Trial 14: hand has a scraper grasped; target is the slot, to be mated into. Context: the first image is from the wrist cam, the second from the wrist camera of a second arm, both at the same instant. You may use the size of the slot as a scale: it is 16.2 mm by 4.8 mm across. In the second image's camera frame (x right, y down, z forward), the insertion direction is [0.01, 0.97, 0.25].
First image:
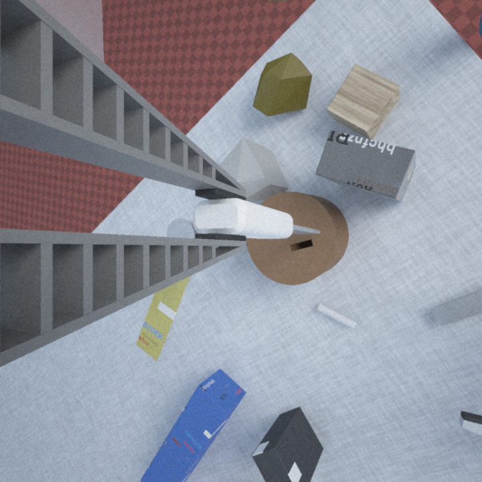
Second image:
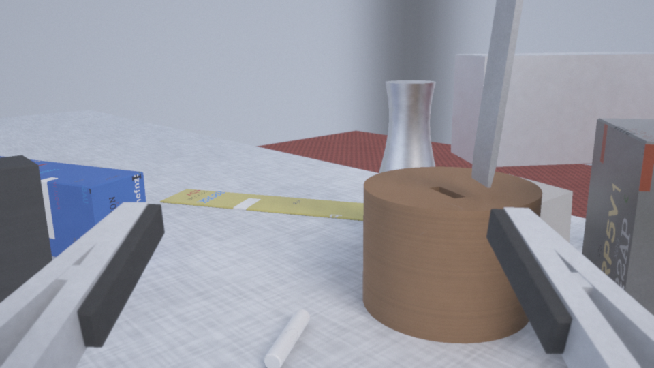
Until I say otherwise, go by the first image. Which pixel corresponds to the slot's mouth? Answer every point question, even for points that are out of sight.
(301,245)
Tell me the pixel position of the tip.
(310,232)
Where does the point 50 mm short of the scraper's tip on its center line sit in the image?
(288,228)
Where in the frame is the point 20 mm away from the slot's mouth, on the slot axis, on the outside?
(292,247)
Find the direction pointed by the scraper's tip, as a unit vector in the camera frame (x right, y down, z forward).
[0.43, 0.00, 0.90]
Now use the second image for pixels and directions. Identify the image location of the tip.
(480,182)
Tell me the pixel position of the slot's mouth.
(446,192)
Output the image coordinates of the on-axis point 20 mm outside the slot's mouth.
(449,138)
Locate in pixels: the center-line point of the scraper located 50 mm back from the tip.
(503,36)
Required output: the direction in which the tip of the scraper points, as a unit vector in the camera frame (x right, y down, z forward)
[-0.07, 0.96, 0.27]
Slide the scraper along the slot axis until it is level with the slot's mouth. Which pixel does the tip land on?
(479,197)
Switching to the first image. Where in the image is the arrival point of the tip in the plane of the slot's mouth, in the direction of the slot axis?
(312,232)
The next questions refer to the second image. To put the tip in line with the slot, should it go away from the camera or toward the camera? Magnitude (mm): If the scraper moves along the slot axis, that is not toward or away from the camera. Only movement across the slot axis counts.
Away, 4.0 mm
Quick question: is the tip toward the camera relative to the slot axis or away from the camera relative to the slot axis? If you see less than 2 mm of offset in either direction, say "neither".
Toward
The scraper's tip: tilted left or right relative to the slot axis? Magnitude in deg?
Left, 5°
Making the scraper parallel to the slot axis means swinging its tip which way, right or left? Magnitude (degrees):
Right, 5°
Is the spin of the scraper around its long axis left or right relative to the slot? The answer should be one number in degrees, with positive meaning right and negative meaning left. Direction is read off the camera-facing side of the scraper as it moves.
-14
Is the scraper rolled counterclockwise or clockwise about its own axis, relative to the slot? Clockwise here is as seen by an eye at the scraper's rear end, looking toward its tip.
Clockwise
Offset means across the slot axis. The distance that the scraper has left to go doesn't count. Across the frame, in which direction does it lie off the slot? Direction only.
right
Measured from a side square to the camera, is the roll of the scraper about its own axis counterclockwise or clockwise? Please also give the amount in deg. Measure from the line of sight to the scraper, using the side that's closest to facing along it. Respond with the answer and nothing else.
Counterclockwise, 27°
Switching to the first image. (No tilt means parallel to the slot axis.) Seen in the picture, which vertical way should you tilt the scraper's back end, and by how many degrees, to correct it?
Down, 4°
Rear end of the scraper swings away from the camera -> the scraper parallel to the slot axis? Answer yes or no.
Yes
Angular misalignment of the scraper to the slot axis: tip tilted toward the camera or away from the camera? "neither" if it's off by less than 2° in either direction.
Away
